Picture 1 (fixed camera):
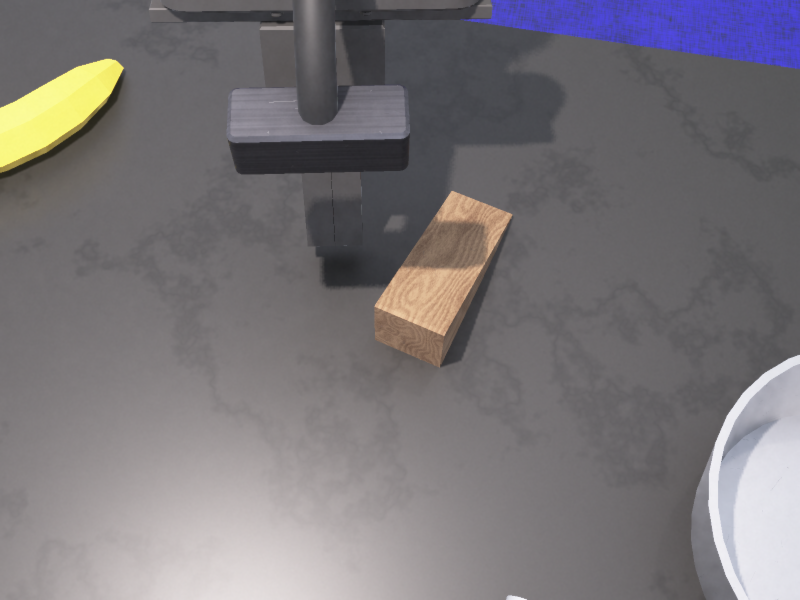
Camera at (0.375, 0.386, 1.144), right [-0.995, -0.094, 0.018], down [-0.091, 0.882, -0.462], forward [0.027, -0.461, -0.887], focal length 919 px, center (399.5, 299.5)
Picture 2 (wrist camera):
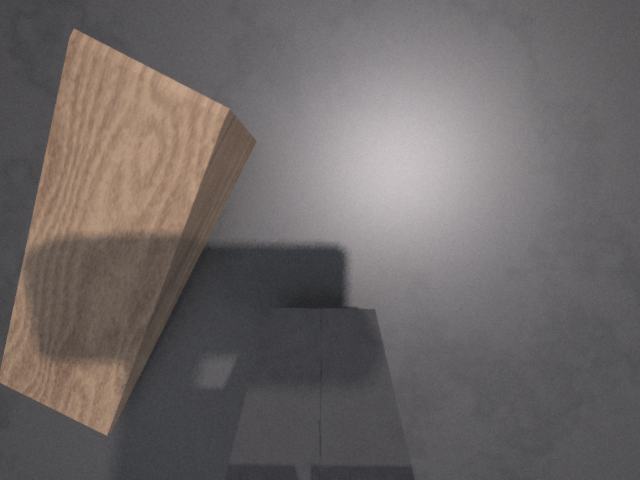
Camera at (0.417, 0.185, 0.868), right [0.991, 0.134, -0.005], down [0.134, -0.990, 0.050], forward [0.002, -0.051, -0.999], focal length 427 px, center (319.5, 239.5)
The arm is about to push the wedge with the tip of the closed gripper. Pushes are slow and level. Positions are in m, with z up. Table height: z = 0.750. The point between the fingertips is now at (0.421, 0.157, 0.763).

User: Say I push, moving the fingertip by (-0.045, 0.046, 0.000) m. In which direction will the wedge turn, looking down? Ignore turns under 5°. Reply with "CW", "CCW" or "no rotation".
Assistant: CCW
